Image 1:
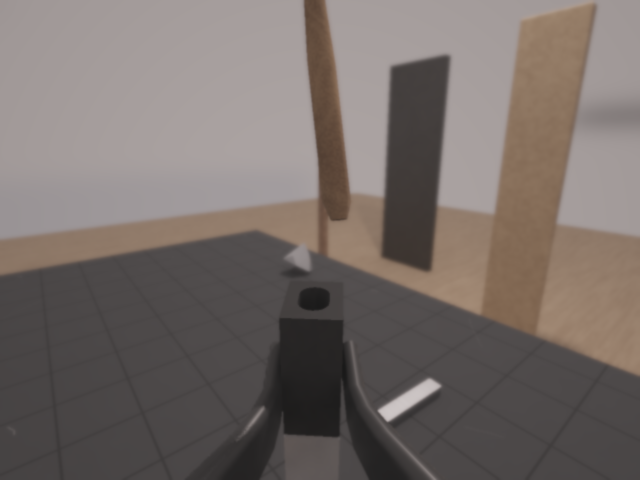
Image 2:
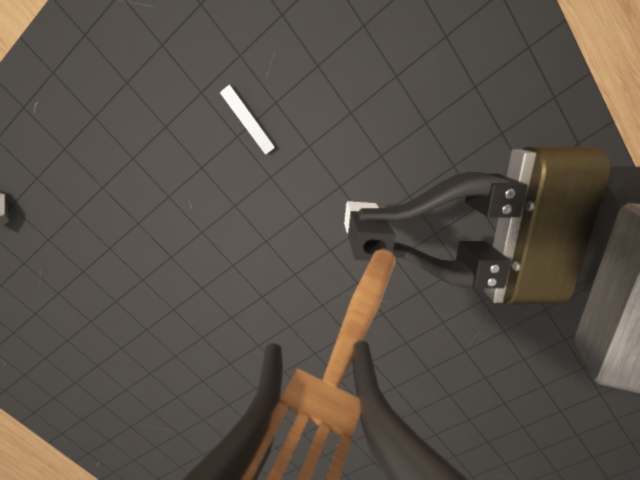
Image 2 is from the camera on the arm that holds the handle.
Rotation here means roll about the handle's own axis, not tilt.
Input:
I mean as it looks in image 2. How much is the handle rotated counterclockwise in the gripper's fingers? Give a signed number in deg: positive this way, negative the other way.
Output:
-14
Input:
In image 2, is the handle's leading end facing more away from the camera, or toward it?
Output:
Away
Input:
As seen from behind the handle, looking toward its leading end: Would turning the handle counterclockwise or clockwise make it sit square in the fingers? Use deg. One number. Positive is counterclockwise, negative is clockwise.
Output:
14
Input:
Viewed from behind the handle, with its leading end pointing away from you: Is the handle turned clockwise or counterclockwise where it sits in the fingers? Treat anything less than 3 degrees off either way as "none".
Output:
Clockwise
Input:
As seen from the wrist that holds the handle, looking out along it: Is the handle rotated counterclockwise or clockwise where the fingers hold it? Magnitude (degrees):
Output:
14 degrees clockwise
